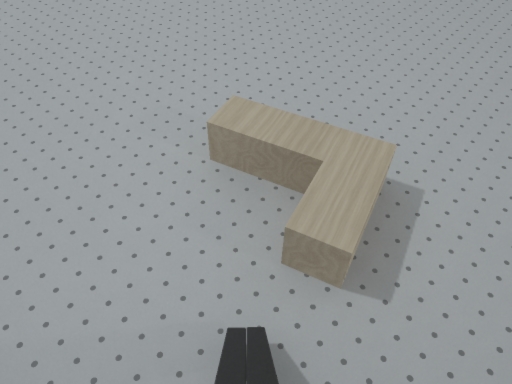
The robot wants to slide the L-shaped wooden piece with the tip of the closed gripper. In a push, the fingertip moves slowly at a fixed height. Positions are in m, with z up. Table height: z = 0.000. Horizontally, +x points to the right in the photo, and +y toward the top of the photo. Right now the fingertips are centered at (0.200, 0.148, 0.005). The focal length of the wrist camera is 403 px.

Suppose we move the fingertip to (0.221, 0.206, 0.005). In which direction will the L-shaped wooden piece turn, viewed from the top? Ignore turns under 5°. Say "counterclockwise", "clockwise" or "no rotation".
no rotation
